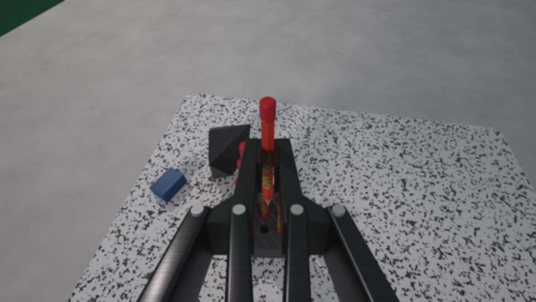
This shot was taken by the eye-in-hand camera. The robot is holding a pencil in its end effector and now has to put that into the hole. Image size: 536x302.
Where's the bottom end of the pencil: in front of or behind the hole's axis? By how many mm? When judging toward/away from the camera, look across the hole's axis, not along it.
behind, 4 mm
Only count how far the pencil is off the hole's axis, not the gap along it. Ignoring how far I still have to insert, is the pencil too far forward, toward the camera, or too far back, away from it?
It's too far back.
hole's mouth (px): [264, 228]
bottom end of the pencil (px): [268, 205]
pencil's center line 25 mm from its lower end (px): [268, 189]
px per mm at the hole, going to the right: 1.1
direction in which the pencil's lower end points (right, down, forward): [0.00, 0.60, 0.80]
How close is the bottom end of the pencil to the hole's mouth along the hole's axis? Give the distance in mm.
Unclear at this size: probably 37 to 60 mm. A closer look would settle it.
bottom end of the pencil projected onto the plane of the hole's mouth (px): [268, 224]
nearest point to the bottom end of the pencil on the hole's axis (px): [264, 210]
